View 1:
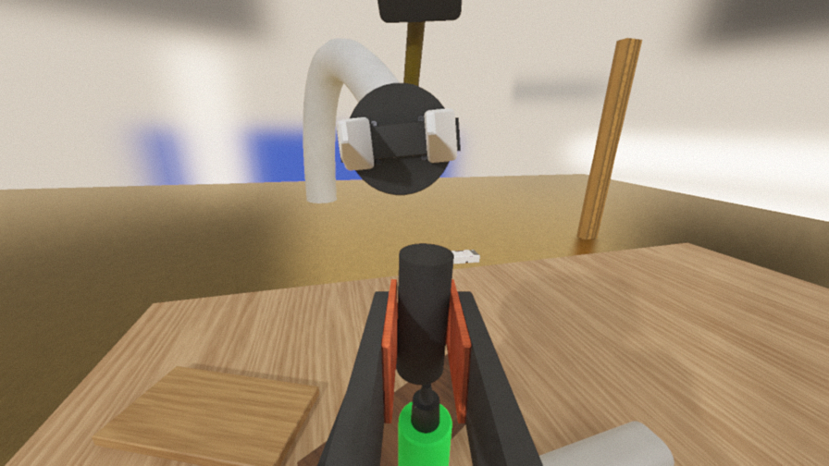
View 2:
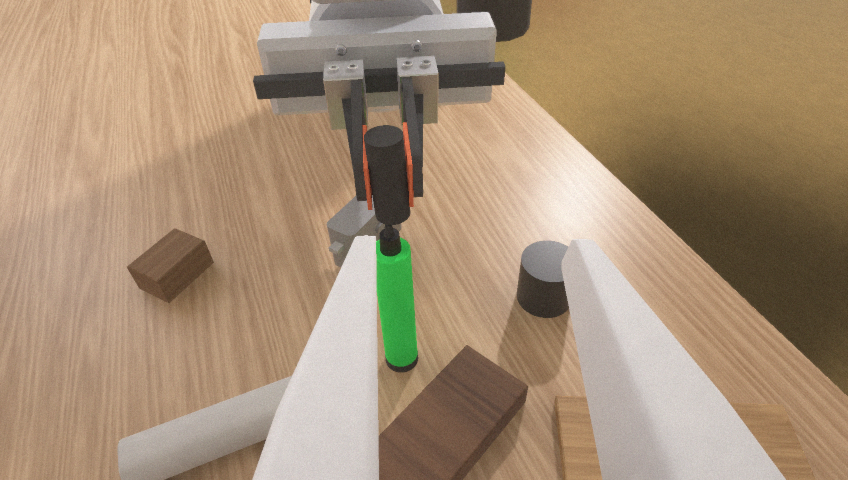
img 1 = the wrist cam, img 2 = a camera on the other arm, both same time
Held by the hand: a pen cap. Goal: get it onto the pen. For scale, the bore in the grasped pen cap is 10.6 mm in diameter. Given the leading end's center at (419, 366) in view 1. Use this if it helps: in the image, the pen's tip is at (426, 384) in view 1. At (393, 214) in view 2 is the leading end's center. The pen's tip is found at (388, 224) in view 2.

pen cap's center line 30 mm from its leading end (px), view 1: (425, 274)
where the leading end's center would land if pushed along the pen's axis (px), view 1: (419, 382)
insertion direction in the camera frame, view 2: [0.03, 0.72, 0.70]
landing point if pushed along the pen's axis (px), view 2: (394, 225)
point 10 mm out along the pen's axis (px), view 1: (427, 357)
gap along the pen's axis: 5.9 mm
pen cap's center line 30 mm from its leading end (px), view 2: (385, 149)
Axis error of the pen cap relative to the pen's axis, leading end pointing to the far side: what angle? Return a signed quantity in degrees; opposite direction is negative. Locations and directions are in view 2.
-1
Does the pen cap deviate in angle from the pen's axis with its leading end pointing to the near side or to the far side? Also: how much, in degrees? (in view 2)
near side, 1°
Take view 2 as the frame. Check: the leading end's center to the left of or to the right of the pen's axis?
right
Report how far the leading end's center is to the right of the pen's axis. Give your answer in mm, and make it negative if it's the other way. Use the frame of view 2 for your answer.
2.2
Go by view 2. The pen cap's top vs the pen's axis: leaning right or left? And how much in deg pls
left, 1°
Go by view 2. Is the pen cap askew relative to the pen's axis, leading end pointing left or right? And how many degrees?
right, 1°
